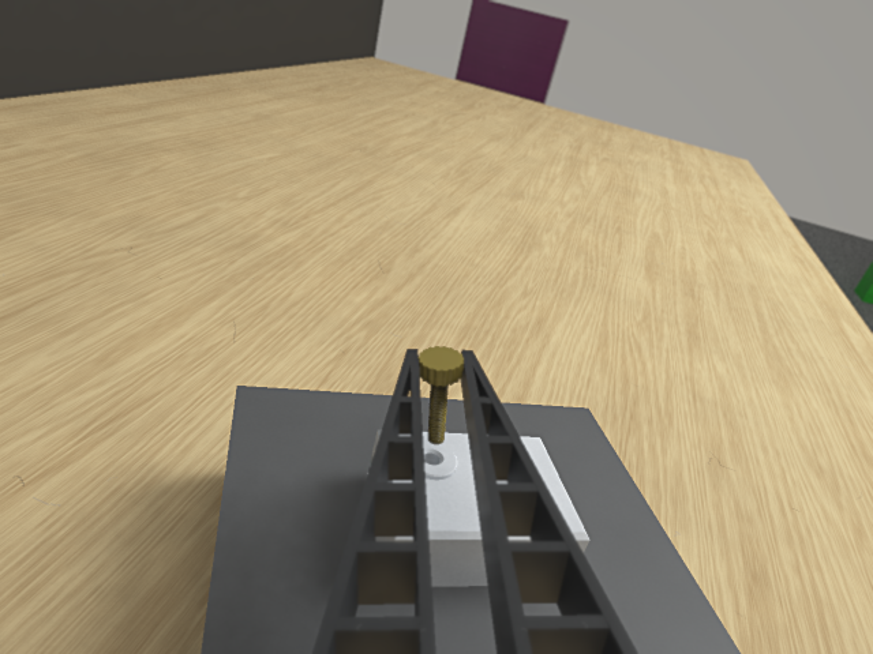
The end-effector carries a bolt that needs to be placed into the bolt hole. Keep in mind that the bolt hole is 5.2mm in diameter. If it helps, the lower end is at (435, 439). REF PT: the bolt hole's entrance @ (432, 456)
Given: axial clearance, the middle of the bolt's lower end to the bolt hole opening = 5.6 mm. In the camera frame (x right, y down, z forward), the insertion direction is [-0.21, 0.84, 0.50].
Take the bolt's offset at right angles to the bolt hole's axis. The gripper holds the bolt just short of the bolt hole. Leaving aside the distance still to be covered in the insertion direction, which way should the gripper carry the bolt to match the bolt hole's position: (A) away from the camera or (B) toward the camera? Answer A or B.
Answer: B
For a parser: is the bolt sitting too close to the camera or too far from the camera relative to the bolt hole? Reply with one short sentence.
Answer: It is too far from the camera.
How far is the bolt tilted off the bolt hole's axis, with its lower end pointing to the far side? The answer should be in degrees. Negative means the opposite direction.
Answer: 2
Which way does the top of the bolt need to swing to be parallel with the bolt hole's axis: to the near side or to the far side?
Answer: Far side
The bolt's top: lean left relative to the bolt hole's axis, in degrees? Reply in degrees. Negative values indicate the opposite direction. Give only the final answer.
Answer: 9
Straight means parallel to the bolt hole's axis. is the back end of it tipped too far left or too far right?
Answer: left
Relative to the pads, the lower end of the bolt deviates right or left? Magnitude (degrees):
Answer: 0 deg
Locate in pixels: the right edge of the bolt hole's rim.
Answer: (440, 459)
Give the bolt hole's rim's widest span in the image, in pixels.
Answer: 18 px
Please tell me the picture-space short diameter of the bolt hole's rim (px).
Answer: 12 px
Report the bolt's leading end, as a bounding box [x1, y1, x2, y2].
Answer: [427, 434, 444, 445]
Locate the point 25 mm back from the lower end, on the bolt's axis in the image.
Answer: (440, 366)
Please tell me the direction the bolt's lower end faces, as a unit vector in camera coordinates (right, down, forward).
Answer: [-0.04, 0.86, 0.52]
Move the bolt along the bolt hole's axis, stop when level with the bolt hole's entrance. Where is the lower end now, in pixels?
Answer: (431, 454)
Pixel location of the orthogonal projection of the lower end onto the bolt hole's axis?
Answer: (436, 442)
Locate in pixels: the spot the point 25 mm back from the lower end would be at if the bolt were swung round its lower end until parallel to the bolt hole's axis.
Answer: (456, 368)
